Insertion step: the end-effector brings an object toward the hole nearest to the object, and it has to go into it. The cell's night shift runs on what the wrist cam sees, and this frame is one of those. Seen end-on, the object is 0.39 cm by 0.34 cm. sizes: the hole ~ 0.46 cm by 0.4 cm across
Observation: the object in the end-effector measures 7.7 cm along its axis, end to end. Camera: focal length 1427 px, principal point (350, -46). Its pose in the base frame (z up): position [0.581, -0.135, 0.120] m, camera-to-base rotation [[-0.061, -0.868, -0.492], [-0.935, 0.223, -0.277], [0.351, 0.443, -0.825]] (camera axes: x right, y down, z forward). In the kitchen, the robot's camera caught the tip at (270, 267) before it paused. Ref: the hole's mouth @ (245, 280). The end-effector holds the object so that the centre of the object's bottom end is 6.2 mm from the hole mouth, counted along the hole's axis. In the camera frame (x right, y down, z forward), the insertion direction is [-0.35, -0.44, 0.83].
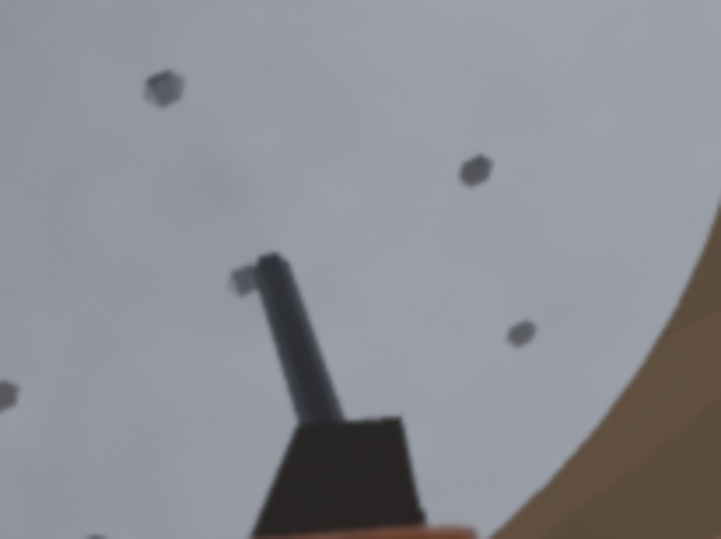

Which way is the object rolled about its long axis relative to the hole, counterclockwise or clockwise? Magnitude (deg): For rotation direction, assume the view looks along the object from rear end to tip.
Hard to tell from this view: probably between 29.0 degrees clockwise and 2.0 degrees counterclockwise. I'd look again from closer, or from another side.
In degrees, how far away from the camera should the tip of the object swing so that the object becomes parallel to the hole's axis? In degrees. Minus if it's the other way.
-15.7
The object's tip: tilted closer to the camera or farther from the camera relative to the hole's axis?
Farther
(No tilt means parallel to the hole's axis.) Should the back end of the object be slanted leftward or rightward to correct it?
It should be slanted rightward.
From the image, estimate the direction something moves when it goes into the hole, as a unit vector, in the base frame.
[0.00, 0.00, -1.00]
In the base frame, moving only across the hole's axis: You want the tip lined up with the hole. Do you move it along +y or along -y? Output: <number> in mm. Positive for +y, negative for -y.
+1.6
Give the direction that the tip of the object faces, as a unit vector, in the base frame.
[-0.25, -0.13, -0.96]
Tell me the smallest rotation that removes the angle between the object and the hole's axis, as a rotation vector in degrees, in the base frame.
[8, -14, 0]
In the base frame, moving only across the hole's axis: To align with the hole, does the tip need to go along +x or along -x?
-x
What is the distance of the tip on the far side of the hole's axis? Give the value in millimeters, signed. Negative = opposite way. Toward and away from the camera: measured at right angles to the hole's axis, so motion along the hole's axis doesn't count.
-5.9
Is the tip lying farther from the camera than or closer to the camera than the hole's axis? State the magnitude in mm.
Closer, 5.9 mm
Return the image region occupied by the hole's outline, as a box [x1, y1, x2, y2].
[226, 264, 264, 296]
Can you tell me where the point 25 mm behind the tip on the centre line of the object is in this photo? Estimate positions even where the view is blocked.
(313, 396)
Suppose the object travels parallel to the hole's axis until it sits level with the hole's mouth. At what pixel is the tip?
(253, 231)
